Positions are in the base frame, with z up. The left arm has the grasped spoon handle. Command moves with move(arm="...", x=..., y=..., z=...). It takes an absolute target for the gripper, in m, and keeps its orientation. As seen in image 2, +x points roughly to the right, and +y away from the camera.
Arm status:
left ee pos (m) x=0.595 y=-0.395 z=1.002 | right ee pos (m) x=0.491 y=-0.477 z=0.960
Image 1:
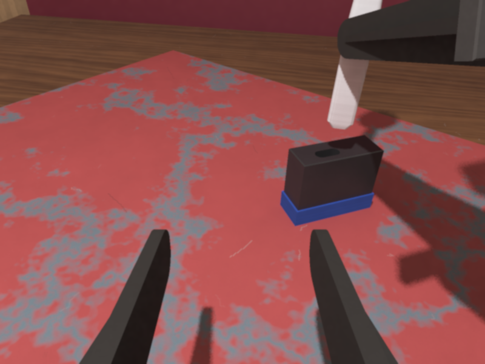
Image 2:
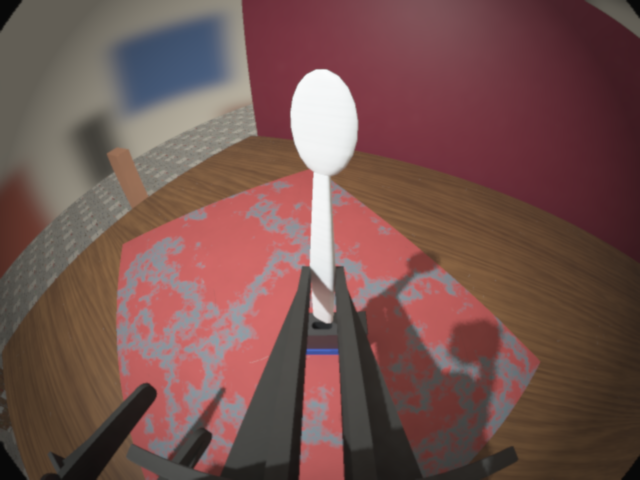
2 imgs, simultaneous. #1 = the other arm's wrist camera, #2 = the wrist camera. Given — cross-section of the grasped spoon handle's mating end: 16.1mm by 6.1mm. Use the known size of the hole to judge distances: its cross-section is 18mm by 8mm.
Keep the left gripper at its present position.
move(arm="left", x=0.595, y=-0.395, z=1.002)
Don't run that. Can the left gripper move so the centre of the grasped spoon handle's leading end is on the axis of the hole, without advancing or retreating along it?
move(arm="left", x=0.594, y=-0.390, z=1.002)
